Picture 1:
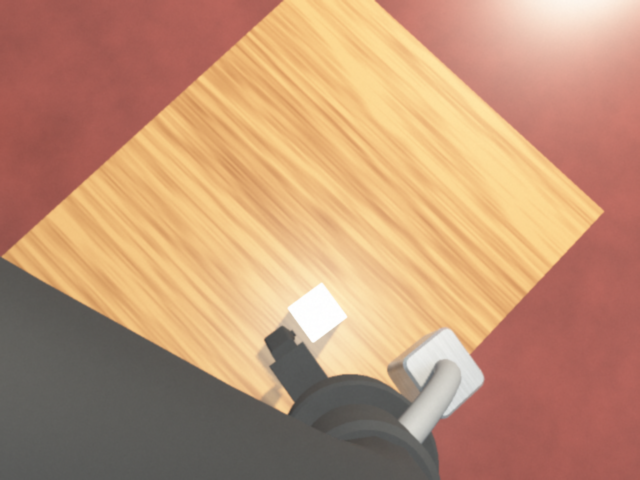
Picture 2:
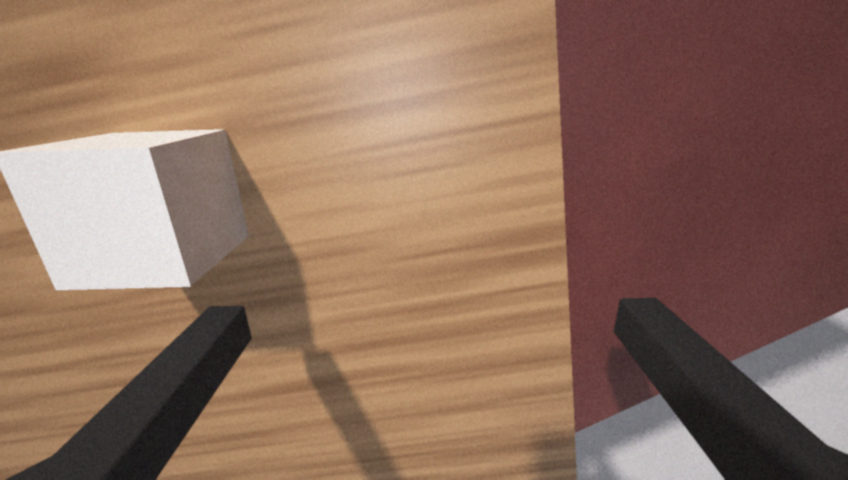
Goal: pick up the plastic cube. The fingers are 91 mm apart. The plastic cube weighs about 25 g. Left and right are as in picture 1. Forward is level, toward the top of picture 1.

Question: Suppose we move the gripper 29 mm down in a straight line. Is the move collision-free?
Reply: No.
